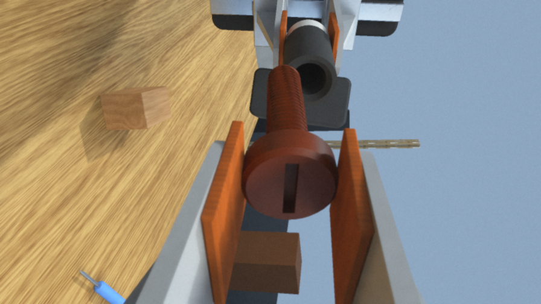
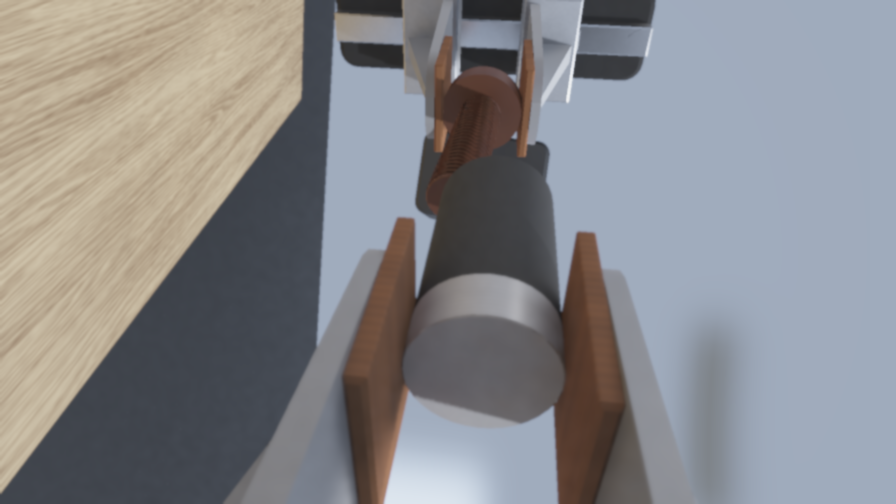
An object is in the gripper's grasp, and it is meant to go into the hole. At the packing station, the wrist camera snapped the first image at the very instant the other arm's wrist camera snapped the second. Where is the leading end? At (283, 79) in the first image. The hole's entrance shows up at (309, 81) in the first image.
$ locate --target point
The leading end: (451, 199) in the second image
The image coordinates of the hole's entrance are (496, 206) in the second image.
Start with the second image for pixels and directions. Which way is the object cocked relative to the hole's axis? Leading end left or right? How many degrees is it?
left, 3.7 degrees

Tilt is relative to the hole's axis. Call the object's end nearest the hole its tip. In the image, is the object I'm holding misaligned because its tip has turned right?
No

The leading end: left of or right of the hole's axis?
left

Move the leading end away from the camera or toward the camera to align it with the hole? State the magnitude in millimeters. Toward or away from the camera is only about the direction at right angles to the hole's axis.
toward, 5 mm

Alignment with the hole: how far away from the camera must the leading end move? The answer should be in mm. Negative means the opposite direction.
-5

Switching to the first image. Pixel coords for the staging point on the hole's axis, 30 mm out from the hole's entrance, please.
(311, 133)

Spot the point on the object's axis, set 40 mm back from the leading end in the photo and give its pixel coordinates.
(288, 164)

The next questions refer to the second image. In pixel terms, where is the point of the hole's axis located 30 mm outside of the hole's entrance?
(502, 131)

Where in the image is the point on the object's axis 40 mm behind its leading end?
(480, 115)

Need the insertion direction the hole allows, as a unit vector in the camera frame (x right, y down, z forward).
[-0.11, 0.58, -0.81]

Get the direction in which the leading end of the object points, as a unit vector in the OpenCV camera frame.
[-0.18, 0.57, -0.80]

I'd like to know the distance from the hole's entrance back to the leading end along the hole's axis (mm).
9 mm

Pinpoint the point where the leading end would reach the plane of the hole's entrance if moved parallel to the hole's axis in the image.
(446, 225)

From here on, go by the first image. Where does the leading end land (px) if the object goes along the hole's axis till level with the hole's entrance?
(284, 67)

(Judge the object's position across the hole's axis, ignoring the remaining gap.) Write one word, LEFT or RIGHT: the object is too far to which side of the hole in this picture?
LEFT

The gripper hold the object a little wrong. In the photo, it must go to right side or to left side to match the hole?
Right side
